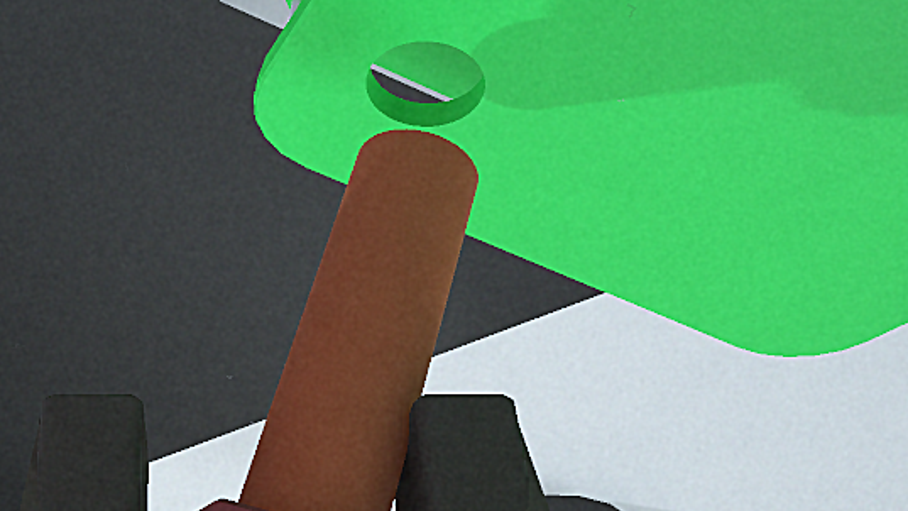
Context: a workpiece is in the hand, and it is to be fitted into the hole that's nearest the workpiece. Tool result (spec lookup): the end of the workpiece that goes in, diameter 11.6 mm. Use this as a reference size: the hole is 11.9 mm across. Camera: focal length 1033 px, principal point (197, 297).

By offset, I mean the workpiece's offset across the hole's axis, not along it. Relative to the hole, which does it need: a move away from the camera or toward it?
away

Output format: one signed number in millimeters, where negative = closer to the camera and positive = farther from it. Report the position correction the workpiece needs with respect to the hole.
0.7

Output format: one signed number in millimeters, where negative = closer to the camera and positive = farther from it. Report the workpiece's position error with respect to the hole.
-0.7

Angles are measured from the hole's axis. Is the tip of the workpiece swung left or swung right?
It's swung right.

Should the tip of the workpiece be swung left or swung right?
It should be swung left.

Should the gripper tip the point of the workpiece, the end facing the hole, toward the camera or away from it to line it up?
Away from it

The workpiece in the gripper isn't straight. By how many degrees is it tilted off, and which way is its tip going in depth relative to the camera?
1.5°, tip toward the camera

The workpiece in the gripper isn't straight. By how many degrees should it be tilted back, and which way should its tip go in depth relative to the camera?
1.5°, tip away from the camera
